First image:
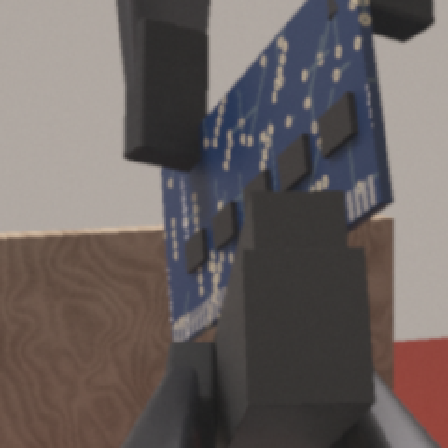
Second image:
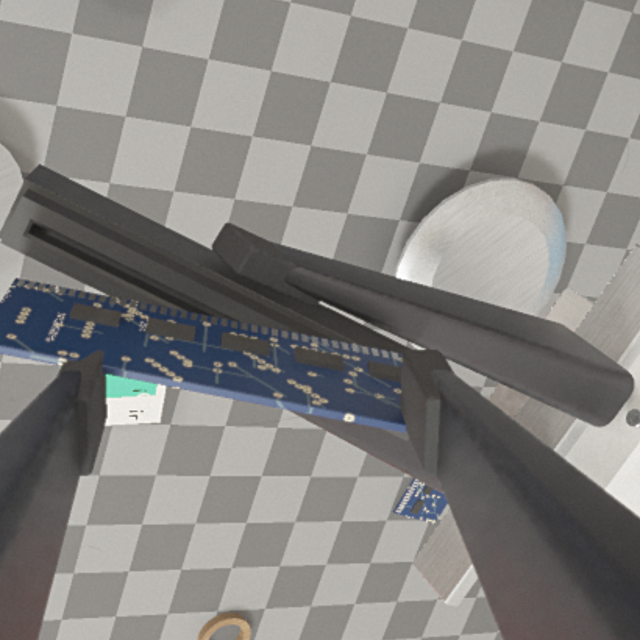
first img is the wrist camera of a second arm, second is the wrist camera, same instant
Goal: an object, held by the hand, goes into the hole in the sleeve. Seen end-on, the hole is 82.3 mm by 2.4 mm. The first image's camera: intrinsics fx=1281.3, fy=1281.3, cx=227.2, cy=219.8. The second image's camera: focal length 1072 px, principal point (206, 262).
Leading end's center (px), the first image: (261, 291)
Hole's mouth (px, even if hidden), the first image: (260, 292)
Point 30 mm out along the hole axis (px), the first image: (251, 100)
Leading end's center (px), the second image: (219, 321)
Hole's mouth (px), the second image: (219, 322)
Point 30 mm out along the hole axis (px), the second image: (218, 377)
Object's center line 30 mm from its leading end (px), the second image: (216, 384)
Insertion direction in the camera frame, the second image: [0.02, -0.26, 0.97]
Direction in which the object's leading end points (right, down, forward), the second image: [0.03, -0.30, 0.95]
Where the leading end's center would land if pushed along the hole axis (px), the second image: (219, 321)
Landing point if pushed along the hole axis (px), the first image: (262, 293)
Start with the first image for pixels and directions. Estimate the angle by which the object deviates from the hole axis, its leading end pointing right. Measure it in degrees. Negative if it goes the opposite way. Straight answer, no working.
2
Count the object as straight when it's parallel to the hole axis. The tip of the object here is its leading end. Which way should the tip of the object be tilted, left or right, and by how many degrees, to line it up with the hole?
Left, 2 degrees
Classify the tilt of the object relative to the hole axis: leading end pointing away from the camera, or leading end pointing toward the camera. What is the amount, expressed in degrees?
Away, 1°
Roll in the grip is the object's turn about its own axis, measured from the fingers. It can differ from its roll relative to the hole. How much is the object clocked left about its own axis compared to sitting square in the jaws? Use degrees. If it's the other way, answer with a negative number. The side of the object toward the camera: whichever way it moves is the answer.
12
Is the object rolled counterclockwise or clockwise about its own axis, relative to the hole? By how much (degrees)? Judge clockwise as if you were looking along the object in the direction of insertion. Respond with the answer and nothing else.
Counterclockwise, 16°
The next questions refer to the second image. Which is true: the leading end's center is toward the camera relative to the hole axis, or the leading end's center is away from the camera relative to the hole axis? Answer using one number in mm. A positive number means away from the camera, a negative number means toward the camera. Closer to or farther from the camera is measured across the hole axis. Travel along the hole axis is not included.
-0.2
